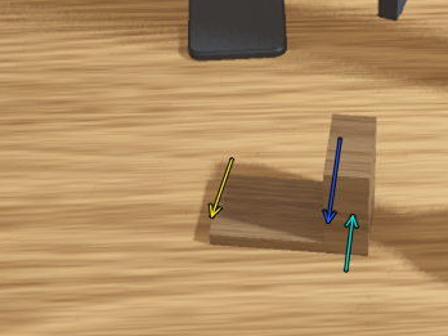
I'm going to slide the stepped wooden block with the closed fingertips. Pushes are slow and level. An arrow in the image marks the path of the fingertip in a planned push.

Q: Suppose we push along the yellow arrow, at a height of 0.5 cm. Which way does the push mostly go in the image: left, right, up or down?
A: down

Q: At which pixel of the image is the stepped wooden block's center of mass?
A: (328, 193)

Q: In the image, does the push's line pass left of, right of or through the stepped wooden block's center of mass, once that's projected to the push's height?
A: Left of it

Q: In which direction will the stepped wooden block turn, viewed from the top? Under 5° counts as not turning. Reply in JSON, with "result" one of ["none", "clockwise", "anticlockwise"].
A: {"result": "anticlockwise"}
